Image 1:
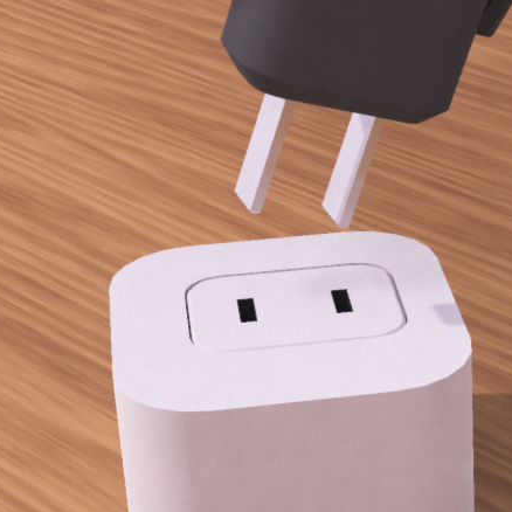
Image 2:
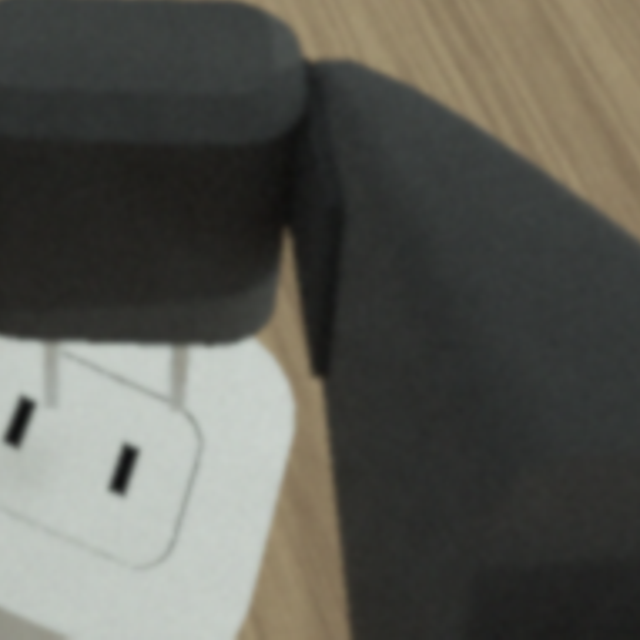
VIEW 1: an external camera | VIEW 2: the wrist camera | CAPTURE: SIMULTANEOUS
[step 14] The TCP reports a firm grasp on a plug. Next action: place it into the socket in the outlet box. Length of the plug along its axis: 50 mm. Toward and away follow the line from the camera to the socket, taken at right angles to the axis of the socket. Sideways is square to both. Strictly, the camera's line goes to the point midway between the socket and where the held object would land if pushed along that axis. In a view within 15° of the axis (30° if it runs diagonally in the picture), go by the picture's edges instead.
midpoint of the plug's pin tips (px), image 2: (114, 388)
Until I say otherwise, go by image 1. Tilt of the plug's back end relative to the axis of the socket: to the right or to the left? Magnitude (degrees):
right, 20.6 degrees
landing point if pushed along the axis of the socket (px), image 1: (297, 304)
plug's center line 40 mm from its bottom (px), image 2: (123, 124)
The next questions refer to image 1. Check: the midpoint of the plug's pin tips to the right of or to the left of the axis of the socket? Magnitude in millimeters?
right, 0.3 mm
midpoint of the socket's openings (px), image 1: (294, 305)
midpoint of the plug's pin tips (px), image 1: (291, 211)
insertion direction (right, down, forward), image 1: [0.01, 0.89, 0.46]
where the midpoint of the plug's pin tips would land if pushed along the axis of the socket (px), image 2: (68, 445)
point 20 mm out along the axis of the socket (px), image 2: (141, 359)
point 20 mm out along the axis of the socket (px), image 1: (285, 167)
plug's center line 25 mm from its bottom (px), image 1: (349, 32)
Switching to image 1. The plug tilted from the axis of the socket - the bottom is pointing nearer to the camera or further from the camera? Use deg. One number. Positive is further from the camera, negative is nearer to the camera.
-3.4
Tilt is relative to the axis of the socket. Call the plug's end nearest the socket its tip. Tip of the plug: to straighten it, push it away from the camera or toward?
Away
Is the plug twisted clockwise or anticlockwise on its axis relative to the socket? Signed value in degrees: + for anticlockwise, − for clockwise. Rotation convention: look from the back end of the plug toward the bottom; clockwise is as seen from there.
14.0
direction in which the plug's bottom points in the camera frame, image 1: [-0.33, 0.88, 0.34]
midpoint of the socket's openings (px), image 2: (72, 445)
